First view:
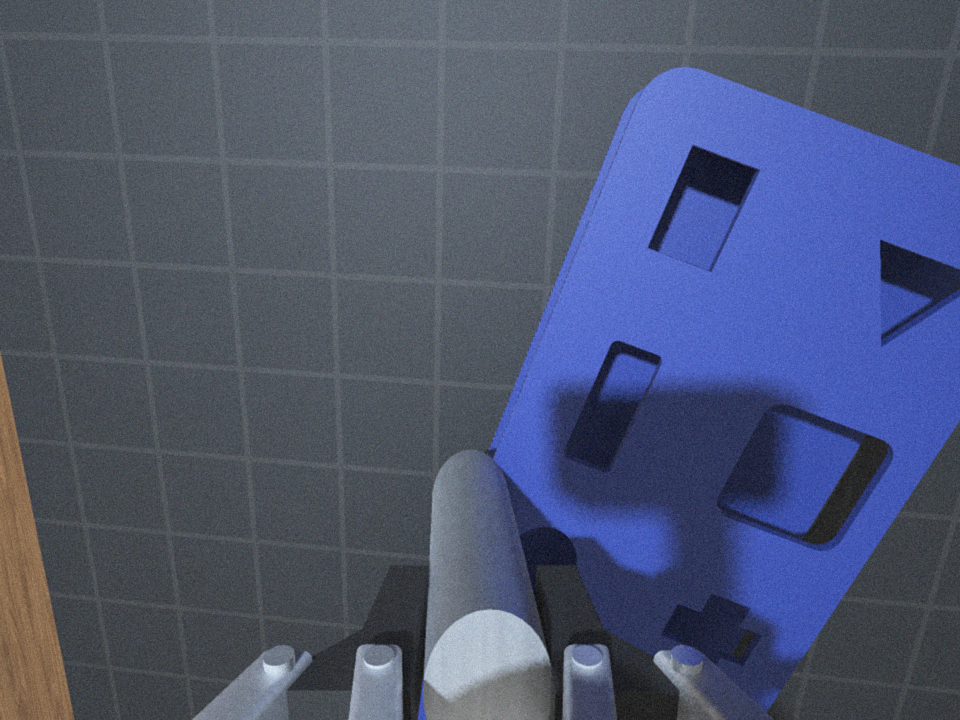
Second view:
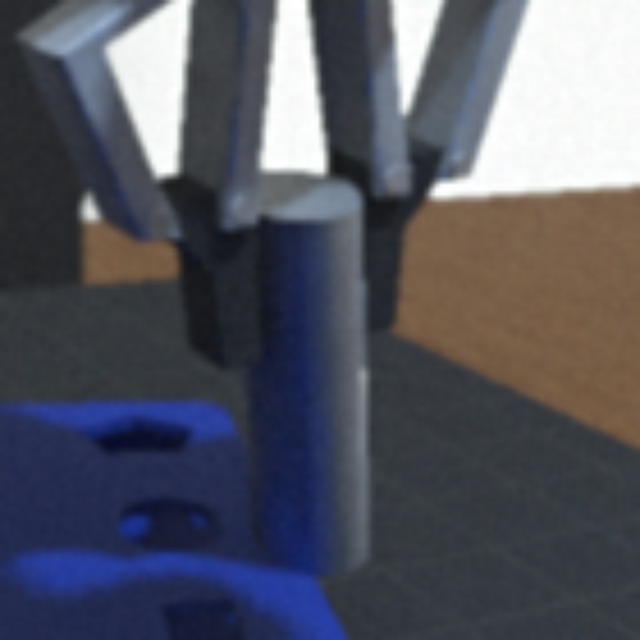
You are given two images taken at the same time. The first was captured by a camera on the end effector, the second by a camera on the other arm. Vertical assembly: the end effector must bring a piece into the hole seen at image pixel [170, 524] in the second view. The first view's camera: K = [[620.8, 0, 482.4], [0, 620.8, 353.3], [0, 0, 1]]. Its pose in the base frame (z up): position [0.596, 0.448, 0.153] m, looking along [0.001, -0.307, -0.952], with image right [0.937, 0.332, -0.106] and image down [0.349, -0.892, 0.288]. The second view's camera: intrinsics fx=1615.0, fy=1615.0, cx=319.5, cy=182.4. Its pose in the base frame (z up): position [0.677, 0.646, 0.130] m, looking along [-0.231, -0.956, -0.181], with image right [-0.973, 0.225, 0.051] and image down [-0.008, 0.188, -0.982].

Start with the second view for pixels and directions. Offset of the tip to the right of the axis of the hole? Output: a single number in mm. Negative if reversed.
27.2
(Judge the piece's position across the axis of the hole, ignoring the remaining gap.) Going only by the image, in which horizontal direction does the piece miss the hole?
Rightward
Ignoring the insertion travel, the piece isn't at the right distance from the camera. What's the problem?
It's too close to the camera.
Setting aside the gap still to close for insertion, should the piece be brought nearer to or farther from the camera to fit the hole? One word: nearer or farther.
farther
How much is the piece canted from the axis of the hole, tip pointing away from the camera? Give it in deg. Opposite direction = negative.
10
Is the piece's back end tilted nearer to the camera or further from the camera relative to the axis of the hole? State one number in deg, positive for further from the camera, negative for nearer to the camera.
-10
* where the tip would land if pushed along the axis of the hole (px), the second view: x=308, y=549
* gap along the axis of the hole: 2.4 mm
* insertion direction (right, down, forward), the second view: [-0.05, 0.98, 0.18]
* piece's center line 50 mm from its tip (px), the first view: x=480, y=611
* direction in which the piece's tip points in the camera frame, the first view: [-0.06, -0.19, 0.98]
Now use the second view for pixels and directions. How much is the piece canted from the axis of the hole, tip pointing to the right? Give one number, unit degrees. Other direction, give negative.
5
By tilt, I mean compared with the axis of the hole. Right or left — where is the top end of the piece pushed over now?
It is pushed over to the left.
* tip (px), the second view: x=309, y=537
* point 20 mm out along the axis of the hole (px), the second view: x=173, y=427
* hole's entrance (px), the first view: x=537, y=570
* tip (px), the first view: x=470, y=500
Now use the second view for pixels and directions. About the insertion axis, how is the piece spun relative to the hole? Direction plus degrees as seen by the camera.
CCW 20°
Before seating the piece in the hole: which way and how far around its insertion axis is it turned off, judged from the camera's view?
counterclockwise 20°
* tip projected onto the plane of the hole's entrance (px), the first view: x=471, y=495
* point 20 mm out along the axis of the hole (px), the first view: x=535, y=620
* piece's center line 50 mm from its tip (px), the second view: x=299, y=301
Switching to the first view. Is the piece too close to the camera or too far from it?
Too close
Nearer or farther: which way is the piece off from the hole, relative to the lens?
Nearer
